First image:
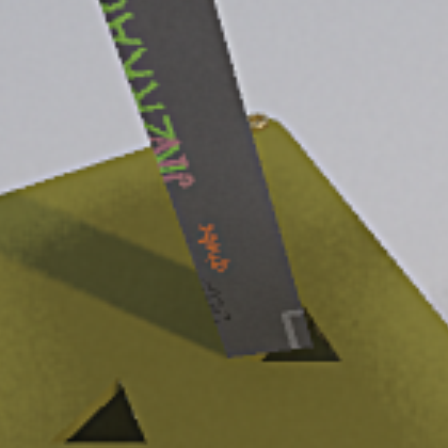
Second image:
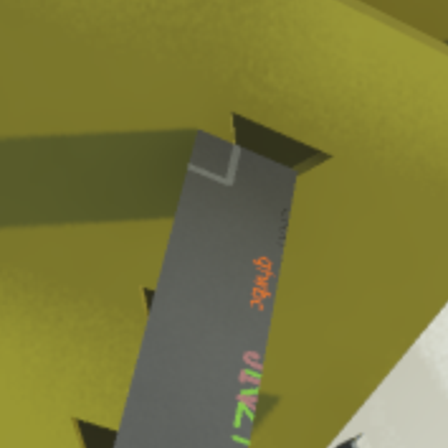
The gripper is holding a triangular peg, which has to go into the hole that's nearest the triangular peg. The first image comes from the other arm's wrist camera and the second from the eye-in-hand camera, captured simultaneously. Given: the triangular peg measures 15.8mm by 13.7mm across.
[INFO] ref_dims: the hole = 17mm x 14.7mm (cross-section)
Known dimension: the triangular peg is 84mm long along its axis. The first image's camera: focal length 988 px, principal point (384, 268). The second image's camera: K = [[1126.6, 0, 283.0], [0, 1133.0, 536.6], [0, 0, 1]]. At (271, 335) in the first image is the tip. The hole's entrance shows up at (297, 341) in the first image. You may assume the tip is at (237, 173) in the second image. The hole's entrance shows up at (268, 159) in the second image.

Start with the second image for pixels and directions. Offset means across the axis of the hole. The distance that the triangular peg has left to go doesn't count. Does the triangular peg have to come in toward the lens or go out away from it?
in
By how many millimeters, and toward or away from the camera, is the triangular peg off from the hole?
2 mm away from the camera.
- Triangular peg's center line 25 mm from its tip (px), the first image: (238, 228)
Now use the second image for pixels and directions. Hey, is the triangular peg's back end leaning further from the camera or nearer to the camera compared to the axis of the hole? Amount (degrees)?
1° further
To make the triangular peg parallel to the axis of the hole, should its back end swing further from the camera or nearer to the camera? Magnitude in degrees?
1° nearer
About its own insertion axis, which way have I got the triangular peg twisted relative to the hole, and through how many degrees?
Counterclockwise, through 4 degrees.
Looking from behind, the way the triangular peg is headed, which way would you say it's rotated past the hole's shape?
Counterclockwise.
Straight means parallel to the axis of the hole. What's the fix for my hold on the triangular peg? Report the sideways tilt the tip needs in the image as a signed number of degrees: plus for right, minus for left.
-7°
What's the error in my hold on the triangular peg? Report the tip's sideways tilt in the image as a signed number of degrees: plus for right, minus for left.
7°
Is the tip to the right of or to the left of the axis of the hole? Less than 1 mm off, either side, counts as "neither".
Left
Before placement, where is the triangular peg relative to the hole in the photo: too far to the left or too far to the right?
It's too far to the left.
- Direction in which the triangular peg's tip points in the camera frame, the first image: [0.16, 0.77, 0.62]
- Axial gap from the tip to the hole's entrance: 1 mm
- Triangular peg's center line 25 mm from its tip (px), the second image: (211, 289)
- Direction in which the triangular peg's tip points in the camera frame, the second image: [0.12, -0.82, 0.56]
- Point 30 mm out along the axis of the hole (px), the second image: (266, 300)
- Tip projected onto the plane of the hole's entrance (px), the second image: (237, 170)
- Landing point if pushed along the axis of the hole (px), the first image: (272, 338)
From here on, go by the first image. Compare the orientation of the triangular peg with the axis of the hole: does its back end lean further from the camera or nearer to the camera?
Further
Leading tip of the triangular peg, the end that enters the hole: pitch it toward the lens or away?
Away
